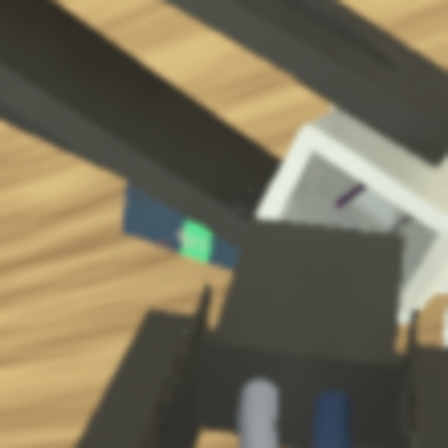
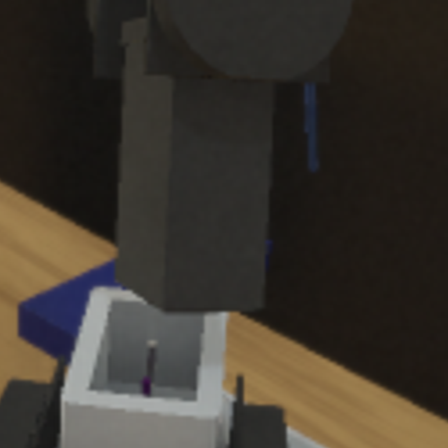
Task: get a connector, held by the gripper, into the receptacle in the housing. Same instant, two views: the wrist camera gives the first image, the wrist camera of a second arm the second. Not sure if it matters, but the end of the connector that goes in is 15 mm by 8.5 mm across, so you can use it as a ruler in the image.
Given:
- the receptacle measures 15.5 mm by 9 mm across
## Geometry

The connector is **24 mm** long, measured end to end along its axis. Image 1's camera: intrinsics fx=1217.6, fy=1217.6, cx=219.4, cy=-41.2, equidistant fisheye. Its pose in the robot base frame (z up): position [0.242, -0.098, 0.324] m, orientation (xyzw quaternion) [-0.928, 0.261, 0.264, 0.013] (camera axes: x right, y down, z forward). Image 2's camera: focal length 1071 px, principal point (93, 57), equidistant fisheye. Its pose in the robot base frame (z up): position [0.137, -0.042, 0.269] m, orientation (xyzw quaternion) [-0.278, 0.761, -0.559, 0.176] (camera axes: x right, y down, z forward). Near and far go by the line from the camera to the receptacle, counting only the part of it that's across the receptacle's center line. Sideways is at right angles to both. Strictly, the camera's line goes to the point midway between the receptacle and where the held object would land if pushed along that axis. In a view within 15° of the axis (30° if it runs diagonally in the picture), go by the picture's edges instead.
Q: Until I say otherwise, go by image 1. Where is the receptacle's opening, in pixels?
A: (356, 225)
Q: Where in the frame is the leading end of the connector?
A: (324, 262)
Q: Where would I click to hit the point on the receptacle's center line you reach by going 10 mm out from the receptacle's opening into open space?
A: (314, 258)
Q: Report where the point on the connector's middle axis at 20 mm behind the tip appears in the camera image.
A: (302, 374)
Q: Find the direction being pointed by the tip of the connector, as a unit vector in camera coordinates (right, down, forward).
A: [0.17, -0.25, 0.95]
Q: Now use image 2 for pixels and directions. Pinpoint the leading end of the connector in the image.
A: (183, 297)
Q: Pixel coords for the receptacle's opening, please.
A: (151, 347)
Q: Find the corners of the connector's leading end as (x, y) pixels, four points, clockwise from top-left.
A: (114, 282), (202, 282), (262, 312), (161, 314)
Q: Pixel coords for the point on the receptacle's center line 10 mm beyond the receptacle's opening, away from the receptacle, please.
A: (158, 247)
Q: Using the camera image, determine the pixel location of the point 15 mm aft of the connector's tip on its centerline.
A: (192, 123)
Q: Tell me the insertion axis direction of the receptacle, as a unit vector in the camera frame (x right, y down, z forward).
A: [-0.04, 0.95, 0.30]
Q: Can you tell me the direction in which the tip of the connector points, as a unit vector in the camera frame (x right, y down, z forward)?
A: [-0.05, 1.00, -0.05]
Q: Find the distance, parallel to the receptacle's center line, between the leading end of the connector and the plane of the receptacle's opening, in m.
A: 0.0054 m
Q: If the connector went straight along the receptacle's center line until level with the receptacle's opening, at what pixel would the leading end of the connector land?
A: (178, 349)
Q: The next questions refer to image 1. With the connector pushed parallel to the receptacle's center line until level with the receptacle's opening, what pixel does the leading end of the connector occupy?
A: (346, 244)
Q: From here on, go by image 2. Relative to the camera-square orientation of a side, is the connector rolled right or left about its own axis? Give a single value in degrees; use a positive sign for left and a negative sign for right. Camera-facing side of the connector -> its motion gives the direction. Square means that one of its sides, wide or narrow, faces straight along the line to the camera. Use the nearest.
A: -19
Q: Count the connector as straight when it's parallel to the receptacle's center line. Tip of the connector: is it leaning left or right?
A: Right.
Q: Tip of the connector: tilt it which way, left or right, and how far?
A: 2° to the left
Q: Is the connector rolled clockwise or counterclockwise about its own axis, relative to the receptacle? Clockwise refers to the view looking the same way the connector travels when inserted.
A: Counterclockwise
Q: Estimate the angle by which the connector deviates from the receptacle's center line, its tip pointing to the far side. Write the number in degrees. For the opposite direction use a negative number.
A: -20
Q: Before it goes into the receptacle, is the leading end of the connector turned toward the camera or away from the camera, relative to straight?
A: toward
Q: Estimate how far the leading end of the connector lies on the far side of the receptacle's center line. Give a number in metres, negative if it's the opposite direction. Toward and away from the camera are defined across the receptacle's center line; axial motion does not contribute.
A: 0.0000
